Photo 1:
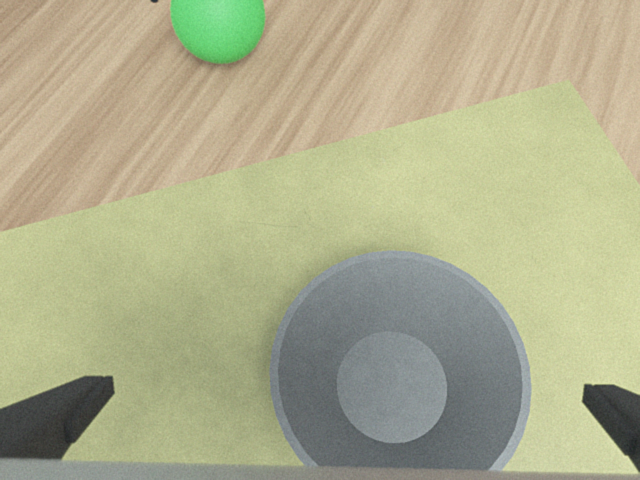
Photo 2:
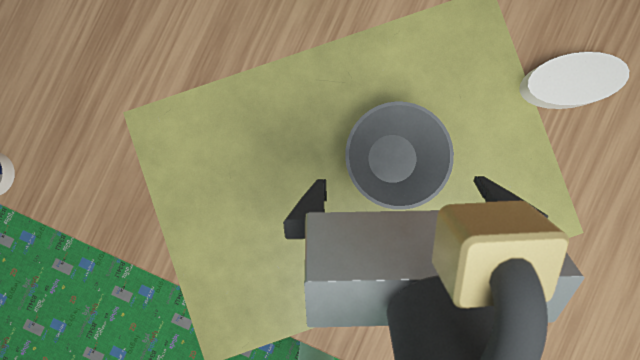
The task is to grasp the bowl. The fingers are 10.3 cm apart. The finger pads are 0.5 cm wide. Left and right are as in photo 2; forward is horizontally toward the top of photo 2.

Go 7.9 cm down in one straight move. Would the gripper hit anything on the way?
No
